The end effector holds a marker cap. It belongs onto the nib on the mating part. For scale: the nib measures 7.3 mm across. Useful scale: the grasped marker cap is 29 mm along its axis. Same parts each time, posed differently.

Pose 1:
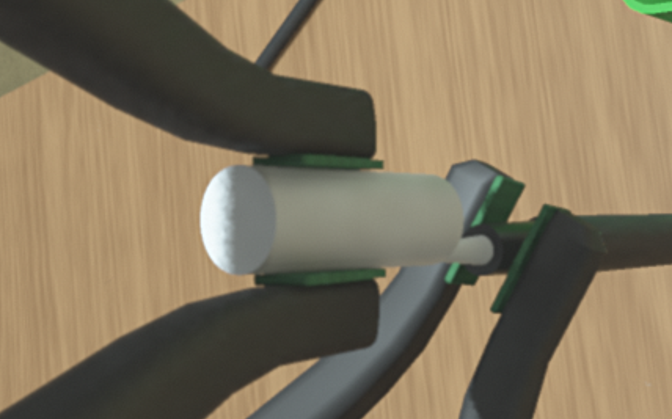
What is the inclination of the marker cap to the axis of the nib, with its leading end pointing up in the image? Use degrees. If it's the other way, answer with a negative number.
-1

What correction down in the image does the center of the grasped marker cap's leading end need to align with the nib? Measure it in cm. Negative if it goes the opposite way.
0.4

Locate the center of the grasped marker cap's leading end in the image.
(429, 219)

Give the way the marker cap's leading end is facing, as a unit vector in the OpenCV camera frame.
[0.56, -0.01, 0.83]

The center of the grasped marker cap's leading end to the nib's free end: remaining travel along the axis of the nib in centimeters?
0.1 cm

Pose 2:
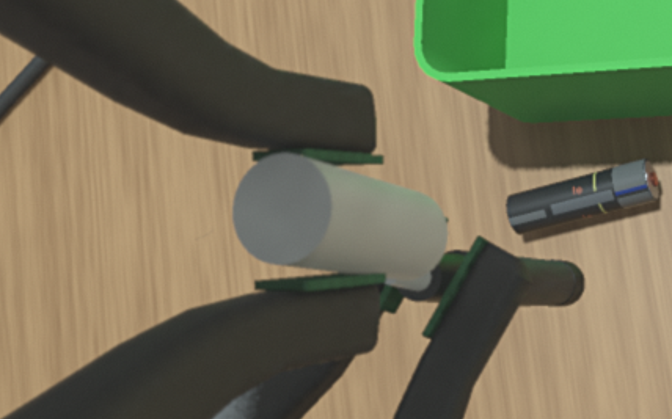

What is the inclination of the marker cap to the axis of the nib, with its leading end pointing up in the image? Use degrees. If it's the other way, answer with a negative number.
-2

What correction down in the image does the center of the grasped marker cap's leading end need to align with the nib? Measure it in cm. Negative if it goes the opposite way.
0.5

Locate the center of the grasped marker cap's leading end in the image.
(406, 235)

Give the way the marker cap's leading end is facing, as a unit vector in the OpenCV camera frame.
[0.31, 0.09, 0.95]

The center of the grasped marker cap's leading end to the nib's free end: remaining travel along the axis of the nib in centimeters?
0.6 cm

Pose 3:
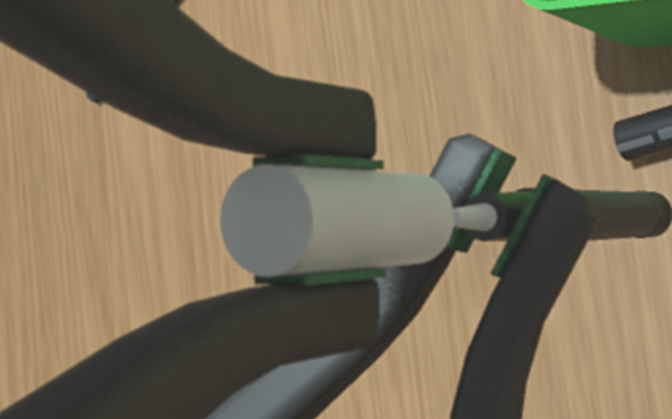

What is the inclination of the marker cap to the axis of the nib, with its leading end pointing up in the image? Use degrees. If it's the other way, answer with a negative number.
0

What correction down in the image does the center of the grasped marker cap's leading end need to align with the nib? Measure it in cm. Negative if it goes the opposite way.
0.0

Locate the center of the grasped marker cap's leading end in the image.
(414, 218)

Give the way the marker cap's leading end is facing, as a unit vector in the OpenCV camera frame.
[0.40, -0.01, 0.92]

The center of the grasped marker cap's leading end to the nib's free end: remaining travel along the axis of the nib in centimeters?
1.0 cm

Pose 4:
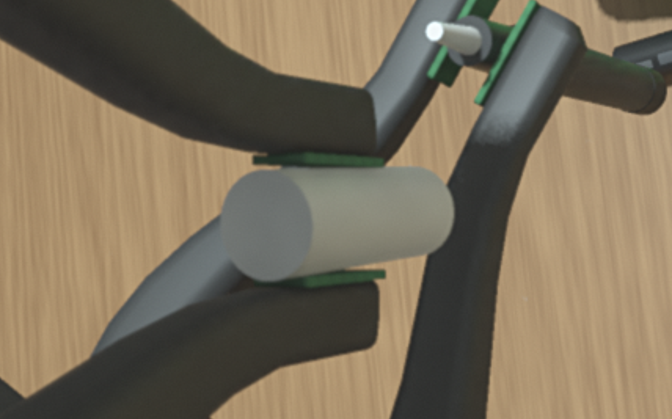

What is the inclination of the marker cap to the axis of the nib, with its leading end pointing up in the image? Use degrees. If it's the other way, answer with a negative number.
2

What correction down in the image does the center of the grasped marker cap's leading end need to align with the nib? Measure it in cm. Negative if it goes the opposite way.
-2.2

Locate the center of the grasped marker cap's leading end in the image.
(414, 211)

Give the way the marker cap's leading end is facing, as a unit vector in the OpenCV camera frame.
[0.40, -0.06, 0.92]

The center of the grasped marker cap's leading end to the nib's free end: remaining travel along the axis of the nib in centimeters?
0.4 cm

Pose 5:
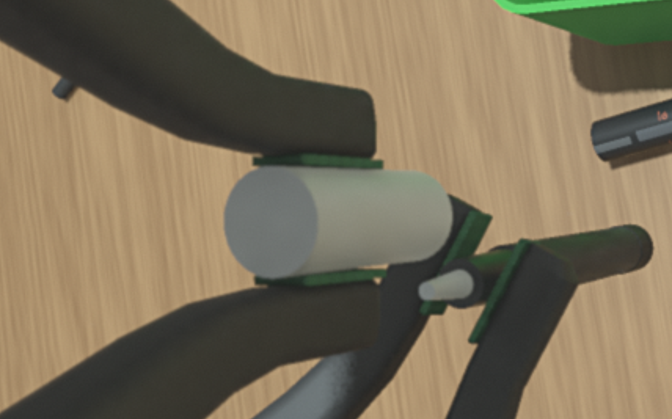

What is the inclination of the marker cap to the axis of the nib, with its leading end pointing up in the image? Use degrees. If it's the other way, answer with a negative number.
-1

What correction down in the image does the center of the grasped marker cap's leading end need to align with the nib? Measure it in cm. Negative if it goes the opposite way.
0.9

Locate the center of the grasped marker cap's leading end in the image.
(412, 215)

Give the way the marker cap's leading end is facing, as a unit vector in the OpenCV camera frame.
[0.37, -0.03, 0.93]

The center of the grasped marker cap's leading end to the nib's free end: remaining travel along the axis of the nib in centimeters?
0.3 cm

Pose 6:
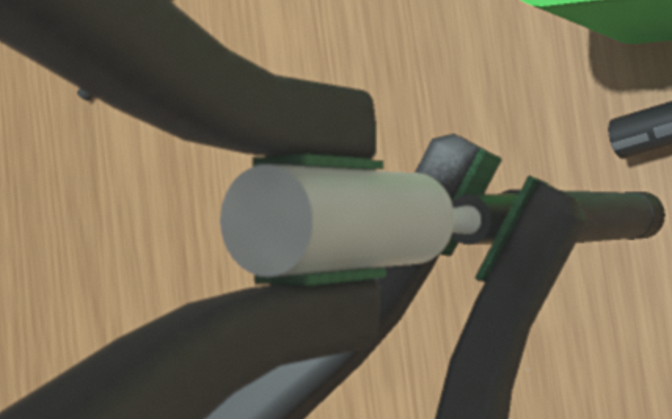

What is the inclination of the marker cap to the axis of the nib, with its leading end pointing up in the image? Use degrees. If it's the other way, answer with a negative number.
0

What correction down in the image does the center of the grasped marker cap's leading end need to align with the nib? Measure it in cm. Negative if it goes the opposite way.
0.0

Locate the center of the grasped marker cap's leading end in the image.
(414, 218)

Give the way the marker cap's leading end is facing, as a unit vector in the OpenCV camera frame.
[0.40, -0.01, 0.92]

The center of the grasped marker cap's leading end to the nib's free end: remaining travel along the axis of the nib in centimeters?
0.5 cm

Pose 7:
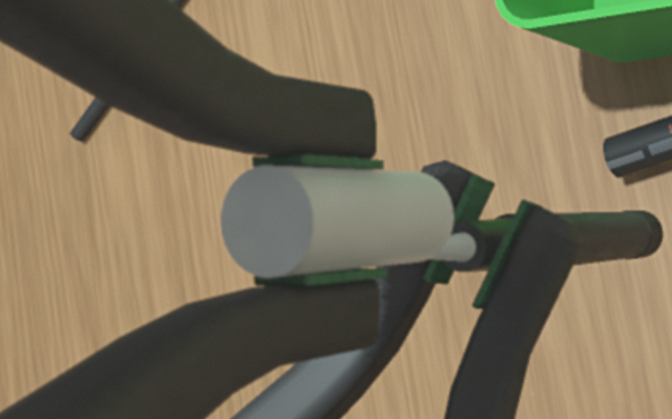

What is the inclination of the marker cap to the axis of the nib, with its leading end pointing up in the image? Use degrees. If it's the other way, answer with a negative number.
0

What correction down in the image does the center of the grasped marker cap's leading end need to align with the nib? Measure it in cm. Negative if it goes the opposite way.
0.4

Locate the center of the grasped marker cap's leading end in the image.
(414, 216)

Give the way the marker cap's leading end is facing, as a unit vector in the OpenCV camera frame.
[0.39, -0.02, 0.92]

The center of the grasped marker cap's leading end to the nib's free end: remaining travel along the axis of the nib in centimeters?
0.2 cm

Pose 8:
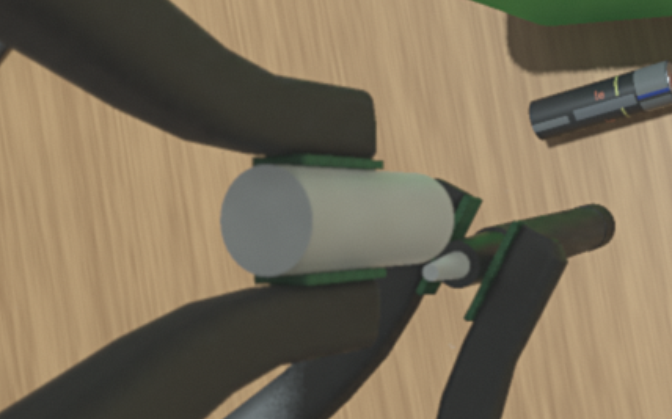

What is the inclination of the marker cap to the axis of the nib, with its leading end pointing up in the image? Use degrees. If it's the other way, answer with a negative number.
-4

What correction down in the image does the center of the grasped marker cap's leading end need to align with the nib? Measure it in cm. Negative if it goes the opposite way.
0.7

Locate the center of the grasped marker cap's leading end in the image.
(414, 218)

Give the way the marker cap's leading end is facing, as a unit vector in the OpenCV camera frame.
[0.40, -0.01, 0.92]

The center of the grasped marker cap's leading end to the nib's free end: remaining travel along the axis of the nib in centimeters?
1.0 cm
